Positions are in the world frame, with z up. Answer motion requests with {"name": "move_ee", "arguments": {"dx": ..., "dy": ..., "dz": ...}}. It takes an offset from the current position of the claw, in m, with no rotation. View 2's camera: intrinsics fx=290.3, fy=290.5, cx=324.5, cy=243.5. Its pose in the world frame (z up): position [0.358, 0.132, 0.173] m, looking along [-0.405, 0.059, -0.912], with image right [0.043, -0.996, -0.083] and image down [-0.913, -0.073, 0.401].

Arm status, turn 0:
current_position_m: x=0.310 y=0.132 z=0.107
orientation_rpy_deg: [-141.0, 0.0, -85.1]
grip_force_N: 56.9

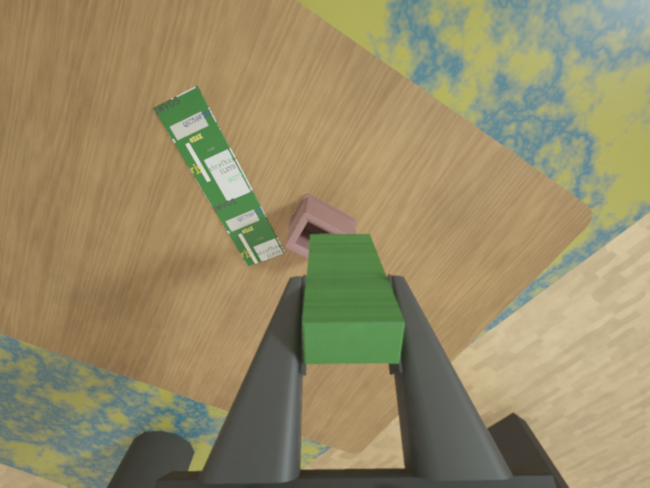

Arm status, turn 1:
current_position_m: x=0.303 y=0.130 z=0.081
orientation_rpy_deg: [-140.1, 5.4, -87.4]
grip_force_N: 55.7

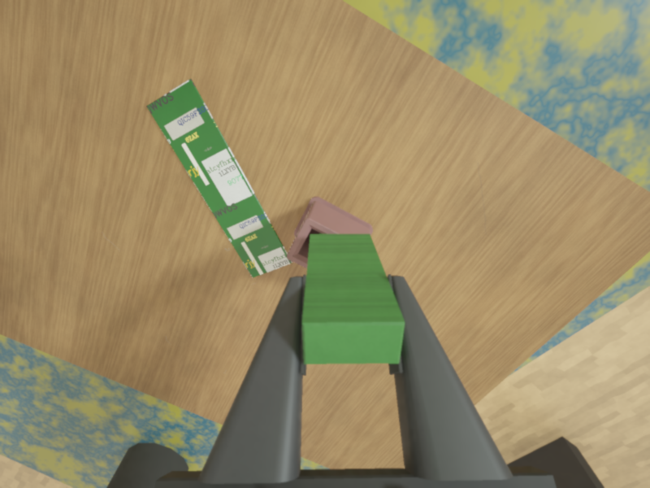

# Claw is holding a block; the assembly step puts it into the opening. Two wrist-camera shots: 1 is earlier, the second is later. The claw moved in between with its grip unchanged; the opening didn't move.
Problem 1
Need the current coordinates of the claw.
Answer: x=0.303 y=0.130 z=0.081
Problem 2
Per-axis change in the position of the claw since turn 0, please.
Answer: x=-0.007 y=-0.002 z=-0.026
